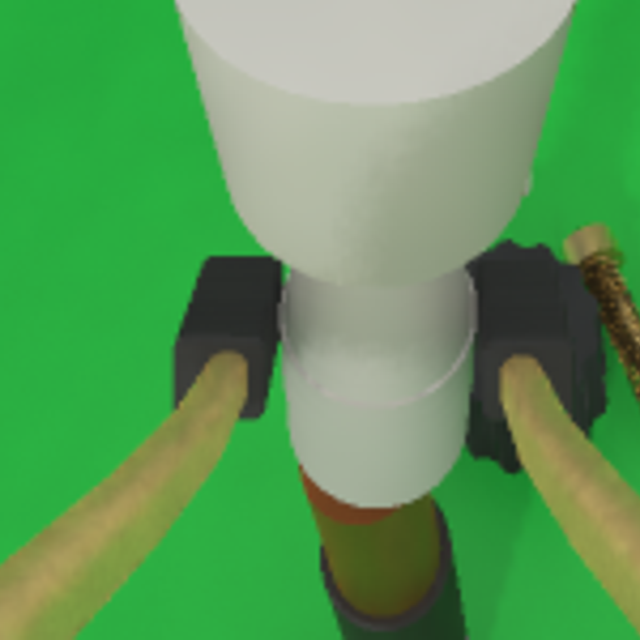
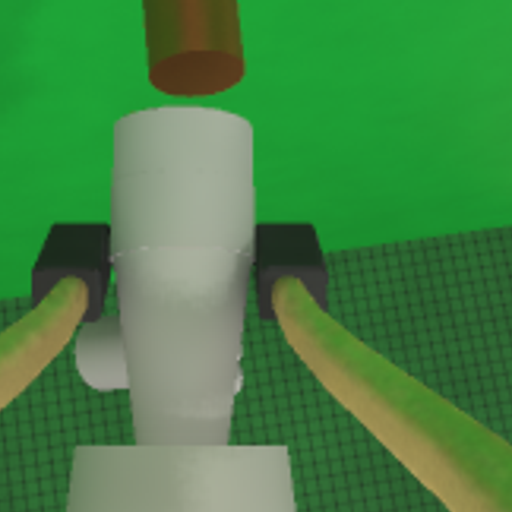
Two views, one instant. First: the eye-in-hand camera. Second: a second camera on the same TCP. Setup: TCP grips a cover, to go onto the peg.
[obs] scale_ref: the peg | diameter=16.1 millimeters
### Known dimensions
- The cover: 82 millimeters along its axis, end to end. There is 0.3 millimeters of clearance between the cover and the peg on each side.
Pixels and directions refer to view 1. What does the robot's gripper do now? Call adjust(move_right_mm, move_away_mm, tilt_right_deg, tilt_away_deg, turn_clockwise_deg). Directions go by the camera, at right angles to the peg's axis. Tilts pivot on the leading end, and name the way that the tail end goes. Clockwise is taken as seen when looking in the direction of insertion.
adjust(-3.4, -0.6, -7, -5, 0)
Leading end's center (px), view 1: [378, 412]
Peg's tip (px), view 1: [360, 454]
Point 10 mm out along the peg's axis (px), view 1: [352, 421]
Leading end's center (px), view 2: [183, 128]
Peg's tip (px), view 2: [197, 74]
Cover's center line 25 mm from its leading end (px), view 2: [182, 278]
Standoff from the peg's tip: 8.7 mm
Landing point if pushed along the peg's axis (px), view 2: [178, 80]
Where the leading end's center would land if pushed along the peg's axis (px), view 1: [385, 440]
